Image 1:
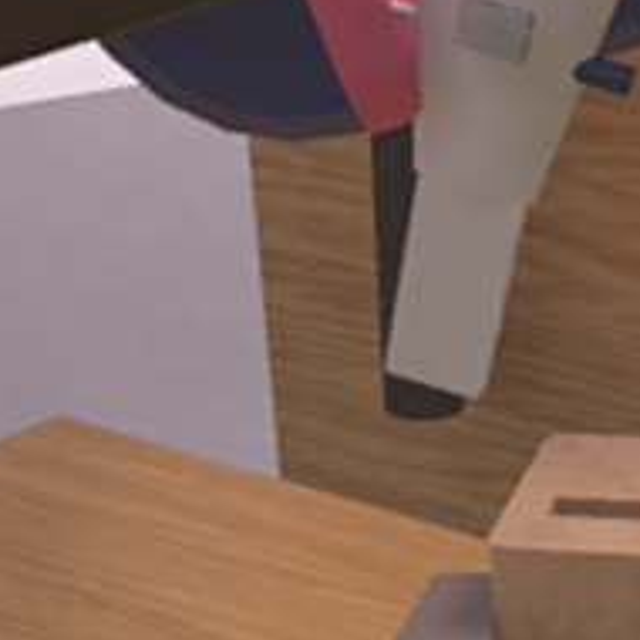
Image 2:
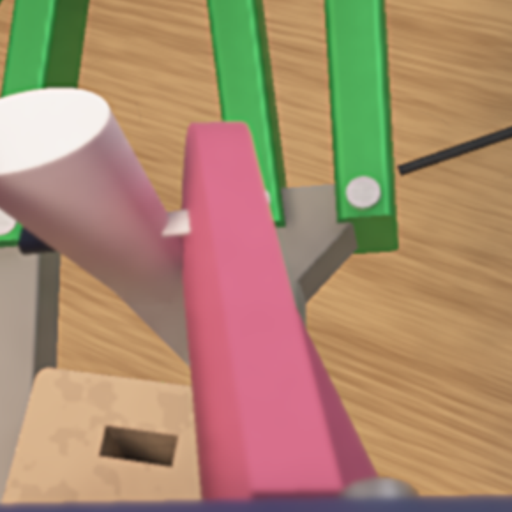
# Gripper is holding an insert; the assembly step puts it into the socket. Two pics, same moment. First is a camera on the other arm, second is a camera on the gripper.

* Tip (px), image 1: (435, 379)
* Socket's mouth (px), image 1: (599, 508)
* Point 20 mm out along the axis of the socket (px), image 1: (589, 308)
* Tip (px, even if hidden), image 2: (230, 359)
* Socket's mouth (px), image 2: (138, 445)
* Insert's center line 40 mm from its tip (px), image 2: (53, 171)
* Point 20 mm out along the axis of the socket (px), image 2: (103, 383)
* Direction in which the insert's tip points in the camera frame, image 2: [0.49, 0.54, 0.69]
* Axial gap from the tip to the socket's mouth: 15.3 mm
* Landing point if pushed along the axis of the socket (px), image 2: (246, 409)
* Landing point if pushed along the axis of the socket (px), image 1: (452, 532)
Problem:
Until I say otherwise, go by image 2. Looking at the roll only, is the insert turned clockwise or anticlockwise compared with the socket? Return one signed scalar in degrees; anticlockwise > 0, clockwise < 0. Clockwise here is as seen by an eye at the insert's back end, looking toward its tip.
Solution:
2
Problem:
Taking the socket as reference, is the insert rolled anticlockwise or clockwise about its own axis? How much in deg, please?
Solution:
Anticlockwise, 2°
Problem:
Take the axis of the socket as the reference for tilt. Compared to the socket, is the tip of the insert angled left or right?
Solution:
Right.
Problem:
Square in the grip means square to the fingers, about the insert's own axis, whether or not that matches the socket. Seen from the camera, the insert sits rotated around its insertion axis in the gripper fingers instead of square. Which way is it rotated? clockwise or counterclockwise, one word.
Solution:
clockwise
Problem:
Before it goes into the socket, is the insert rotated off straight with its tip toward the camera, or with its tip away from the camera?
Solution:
It's rotated with its tip toward the camera.
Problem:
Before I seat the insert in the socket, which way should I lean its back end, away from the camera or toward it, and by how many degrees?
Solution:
Toward the camera, by 10 degrees.
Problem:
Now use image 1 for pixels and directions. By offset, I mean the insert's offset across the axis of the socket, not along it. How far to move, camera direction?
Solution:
3.0 mm away from the camera.
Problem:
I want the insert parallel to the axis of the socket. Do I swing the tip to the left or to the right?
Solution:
Right
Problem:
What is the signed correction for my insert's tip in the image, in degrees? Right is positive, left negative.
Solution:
16°
